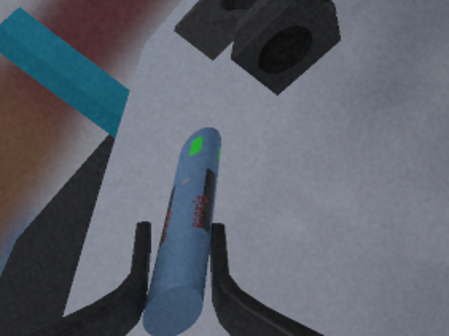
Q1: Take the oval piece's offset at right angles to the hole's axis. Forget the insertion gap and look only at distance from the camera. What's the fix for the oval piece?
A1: Move it toward the camera.
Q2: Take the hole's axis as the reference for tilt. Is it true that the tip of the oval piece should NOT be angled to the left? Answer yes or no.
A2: yes
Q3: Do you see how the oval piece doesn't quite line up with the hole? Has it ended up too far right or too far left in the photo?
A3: It's ended up too far left.
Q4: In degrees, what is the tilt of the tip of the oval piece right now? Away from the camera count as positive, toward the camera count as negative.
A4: +10°
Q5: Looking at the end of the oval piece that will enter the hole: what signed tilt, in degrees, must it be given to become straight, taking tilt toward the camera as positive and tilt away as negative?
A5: 10°
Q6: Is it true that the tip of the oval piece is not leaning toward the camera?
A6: Yes
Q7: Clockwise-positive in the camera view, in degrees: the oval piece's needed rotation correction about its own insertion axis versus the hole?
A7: 12°
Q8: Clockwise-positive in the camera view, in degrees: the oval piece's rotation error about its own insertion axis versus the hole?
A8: -12°
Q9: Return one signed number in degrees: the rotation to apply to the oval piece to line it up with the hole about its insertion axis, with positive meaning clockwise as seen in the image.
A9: 12
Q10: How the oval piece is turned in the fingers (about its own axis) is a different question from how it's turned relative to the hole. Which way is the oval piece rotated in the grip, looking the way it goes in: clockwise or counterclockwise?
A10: clockwise
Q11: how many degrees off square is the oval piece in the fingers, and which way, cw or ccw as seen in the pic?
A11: 26° cw
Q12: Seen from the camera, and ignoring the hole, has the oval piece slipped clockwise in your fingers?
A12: Yes
